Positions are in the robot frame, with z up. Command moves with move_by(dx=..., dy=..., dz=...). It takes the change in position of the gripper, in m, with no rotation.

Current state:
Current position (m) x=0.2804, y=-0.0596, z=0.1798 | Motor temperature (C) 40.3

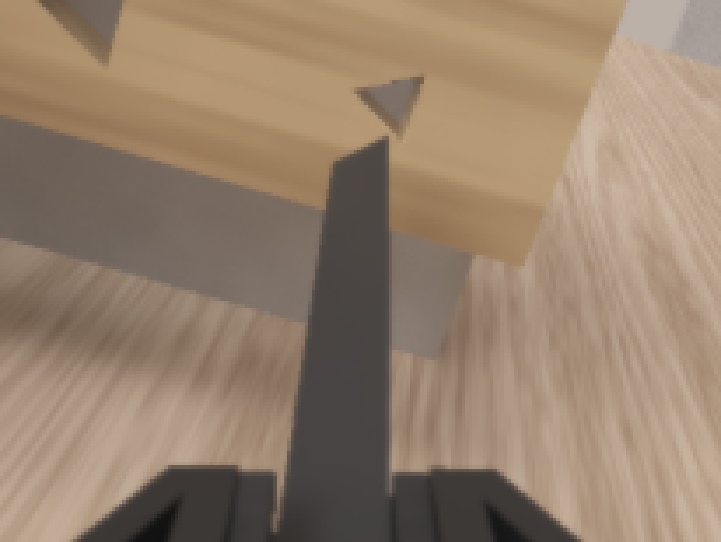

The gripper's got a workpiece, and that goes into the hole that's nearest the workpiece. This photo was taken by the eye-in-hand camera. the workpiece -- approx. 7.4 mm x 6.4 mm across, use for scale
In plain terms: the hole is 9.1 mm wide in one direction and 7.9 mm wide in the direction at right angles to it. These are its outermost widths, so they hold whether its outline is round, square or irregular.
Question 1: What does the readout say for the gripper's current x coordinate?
0.2804
